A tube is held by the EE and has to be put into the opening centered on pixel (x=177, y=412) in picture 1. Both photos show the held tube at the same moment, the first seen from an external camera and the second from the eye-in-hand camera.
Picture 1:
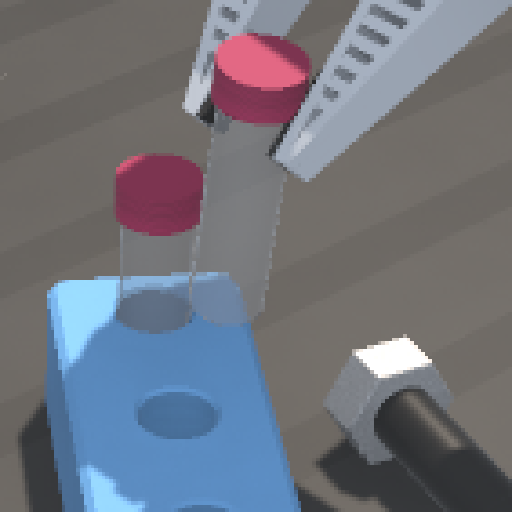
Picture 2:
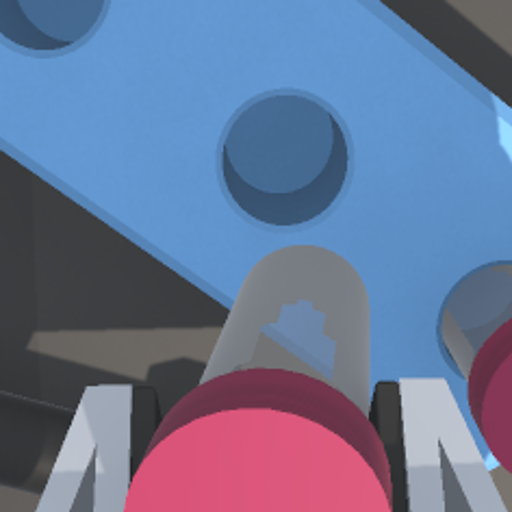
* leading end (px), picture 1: (225, 303)
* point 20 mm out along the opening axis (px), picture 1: (181, 344)
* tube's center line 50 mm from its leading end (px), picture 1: (252, 134)
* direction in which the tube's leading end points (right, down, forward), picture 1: [-0.14, 0.81, 0.56]
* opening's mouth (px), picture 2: (285, 162)
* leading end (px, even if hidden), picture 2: (303, 309)
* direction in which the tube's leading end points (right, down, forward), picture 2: [0.10, -0.43, 0.90]
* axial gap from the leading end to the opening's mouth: 23.1 mm
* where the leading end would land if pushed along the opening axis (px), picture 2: (296, 271)
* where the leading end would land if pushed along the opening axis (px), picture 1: (220, 382)
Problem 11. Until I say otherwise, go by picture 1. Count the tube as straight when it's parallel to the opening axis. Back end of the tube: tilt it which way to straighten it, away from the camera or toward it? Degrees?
Away from the camera, 4°
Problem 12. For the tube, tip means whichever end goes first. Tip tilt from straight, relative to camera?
4° away from the camera.
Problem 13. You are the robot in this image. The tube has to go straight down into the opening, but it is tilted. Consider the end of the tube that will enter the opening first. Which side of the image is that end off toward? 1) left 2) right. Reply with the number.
1
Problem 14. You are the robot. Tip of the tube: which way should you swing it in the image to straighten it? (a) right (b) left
a
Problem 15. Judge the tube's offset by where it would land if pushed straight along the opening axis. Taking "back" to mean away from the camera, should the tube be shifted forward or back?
forward
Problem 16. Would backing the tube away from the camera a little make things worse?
Yes
